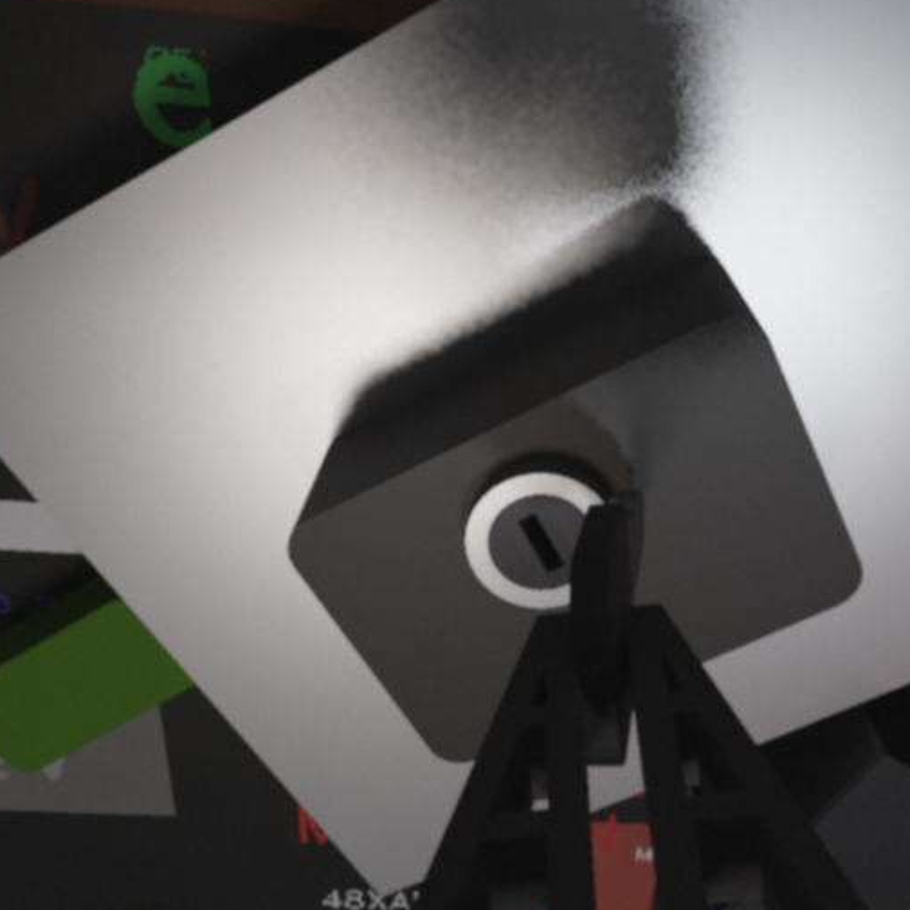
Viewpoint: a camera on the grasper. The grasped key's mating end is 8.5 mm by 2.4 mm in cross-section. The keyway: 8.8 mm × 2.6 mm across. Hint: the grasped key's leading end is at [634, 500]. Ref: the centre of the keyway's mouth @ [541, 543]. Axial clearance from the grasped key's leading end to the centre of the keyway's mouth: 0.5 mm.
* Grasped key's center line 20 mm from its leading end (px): [622, 559]
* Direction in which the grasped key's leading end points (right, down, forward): [0.10, -0.44, 0.89]
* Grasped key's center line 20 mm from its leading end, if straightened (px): [648, 575]
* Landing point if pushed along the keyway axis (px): [634, 498]
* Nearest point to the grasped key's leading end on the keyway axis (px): [541, 545]
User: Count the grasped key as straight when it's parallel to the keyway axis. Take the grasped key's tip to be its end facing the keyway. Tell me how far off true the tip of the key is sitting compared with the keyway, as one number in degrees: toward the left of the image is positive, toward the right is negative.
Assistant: -8°
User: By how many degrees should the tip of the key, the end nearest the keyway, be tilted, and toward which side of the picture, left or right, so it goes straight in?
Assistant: 8° to the left
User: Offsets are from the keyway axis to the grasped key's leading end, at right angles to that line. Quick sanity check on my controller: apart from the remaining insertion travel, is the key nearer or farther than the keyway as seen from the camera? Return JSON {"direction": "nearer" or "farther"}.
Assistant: {"direction": "nearer"}
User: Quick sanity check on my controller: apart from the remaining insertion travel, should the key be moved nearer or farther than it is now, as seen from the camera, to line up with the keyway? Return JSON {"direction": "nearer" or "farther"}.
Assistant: {"direction": "farther"}
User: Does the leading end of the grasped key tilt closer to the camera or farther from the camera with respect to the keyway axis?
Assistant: Farther
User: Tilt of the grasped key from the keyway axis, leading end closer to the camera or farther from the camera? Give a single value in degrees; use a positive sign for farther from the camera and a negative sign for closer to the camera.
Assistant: 6
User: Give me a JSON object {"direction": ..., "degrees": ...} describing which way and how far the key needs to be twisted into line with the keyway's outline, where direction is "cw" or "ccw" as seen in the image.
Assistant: {"direction": "ccw", "degrees": 21}
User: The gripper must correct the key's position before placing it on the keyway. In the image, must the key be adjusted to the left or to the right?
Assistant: To the left
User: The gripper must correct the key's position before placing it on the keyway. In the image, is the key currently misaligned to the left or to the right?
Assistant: To the right
